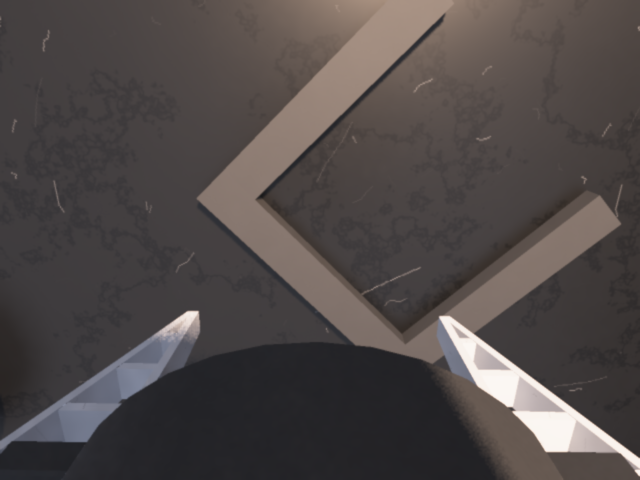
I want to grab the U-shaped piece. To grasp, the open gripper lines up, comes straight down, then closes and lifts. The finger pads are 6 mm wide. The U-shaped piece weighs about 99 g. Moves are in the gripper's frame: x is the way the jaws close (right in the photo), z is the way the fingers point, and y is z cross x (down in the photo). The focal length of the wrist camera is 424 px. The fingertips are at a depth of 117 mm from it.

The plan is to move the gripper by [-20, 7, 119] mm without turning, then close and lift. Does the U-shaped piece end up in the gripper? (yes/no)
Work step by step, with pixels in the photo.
Open fingertips: [224, 219] and [345, 222]
Their height above the table: 8 mm
Way in: a finger hits the U-shaped piece at [222, 222].
Answer: no

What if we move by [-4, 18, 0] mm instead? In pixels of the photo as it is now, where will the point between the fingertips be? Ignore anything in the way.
[305, 378]

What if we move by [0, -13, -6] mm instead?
[319, 291]

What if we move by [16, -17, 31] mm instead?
[369, 230]

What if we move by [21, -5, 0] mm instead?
[394, 309]
